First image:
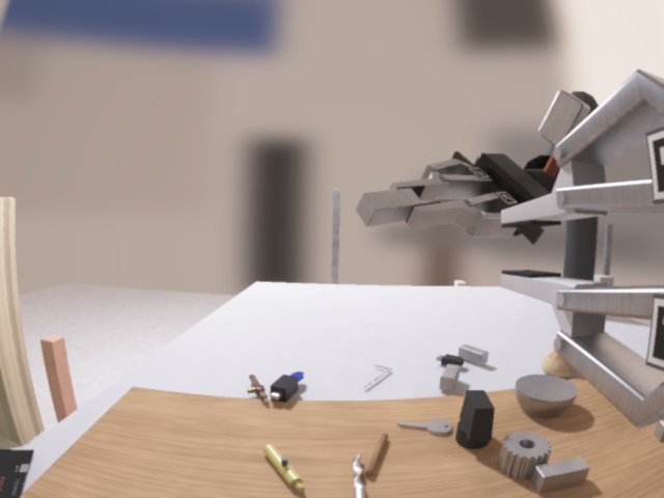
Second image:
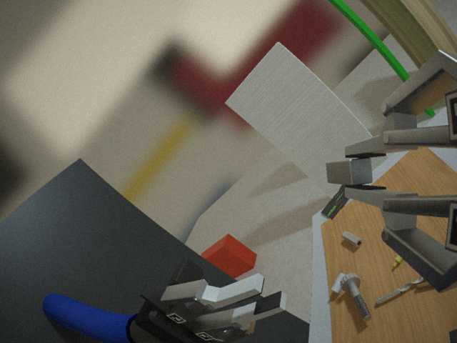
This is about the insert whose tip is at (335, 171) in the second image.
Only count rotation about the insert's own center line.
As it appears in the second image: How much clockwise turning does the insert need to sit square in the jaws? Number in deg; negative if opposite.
+6

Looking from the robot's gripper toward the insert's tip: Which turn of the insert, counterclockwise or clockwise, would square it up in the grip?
Clockwise

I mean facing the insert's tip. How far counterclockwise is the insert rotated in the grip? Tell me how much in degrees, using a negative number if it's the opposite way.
-6

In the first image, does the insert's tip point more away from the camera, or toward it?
Toward
